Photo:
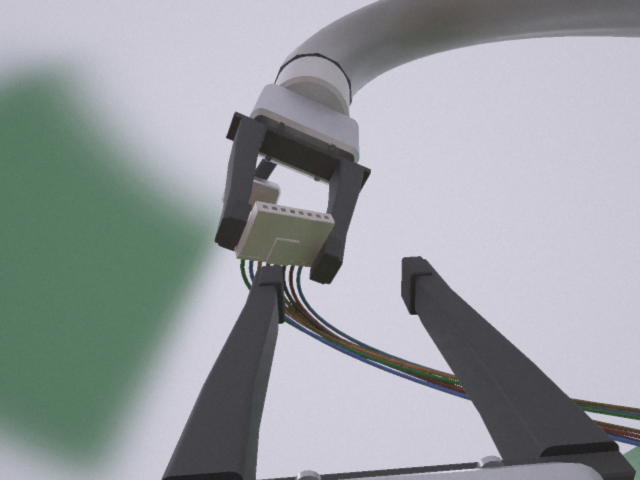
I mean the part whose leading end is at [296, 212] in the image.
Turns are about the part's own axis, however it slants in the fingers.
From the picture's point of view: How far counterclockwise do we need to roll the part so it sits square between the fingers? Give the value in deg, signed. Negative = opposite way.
-21
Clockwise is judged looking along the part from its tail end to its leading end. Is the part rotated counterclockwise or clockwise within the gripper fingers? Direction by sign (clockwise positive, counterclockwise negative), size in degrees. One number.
21
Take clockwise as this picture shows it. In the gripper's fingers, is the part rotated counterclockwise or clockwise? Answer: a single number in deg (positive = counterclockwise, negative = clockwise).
21
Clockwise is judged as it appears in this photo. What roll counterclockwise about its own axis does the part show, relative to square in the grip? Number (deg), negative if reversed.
21
